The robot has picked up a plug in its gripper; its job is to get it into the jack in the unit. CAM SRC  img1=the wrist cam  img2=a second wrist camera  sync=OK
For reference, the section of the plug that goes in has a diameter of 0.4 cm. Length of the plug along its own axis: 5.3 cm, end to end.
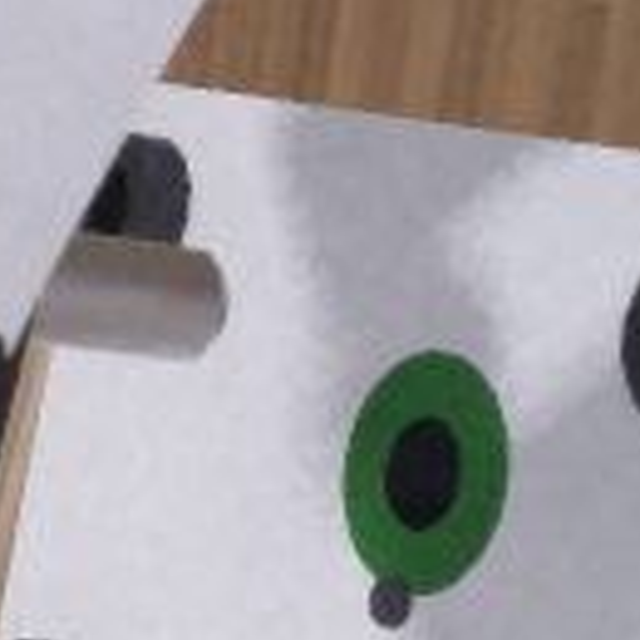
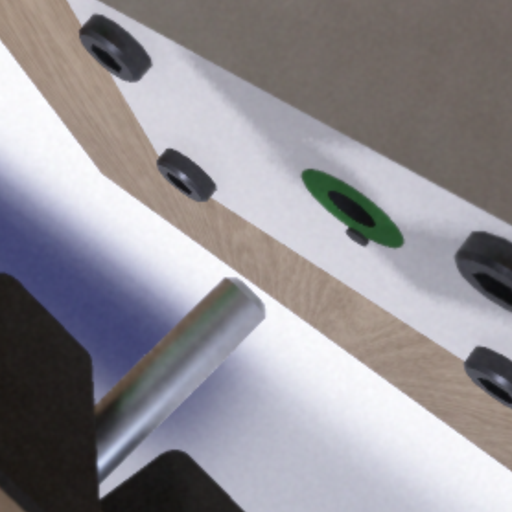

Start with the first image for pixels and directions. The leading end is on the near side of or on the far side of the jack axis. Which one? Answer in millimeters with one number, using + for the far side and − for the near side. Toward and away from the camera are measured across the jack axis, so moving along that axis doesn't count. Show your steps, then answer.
The first image: leading end at (209, 308), jack at (423, 473)
The second image: leading end at (250, 291), jack at (351, 208)
Let g be the gap along the axis, d the offset away from the first image's camera, and s the offset downward in the first image
s ≈ -4.9 mm
In the first image it looks 7.9 mm out along the axis: 0.77 g + 0.64 d + 0.02 s = 7.9
In the second image it looks -1.9 mm across the axis (right is positive): -0.9 d + 0.44 s = -1.9
Solving: g = 10.6 mm, d = -0.3 mm
Answer: -0.3
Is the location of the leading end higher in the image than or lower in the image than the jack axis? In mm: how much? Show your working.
Leading end at (209, 308), jack at (423, 473)
Gap along the axis ≈ 10.6 mm
Pushed straight in, it lands at (448, 341)
Its miss has a component of 133.6 px toward the top of the picture
Scale that way ≈ 27.21 px/mm
Offset = 133.6 / 27.21 = 4.9 mm
Answer: higher, 4.9 mm
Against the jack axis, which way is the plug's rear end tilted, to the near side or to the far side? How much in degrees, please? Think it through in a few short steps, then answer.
If it were straight, the plug would be seen about 55° from end-on
It's seen about 63° from end-on
Its rear end leans 63 - 55 = 8° to the far side, so its leading end points to the near side
Answer: far side, 8°
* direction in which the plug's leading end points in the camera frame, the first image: [0.96, 0.10, 0.28]
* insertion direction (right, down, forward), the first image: [0.91, 0.09, 0.40]
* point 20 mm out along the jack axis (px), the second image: (187, 418)
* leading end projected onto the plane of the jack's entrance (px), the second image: (340, 178)
